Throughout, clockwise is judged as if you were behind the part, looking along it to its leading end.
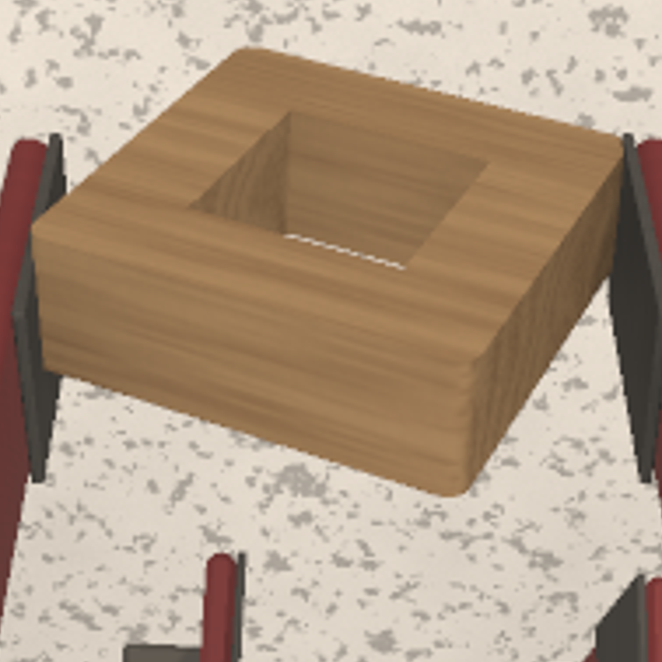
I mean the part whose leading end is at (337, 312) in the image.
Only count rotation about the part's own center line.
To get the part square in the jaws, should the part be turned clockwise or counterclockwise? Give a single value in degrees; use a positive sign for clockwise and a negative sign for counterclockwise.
-25
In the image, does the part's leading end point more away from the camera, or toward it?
Away
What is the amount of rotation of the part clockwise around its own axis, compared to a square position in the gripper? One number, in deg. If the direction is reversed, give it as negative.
25
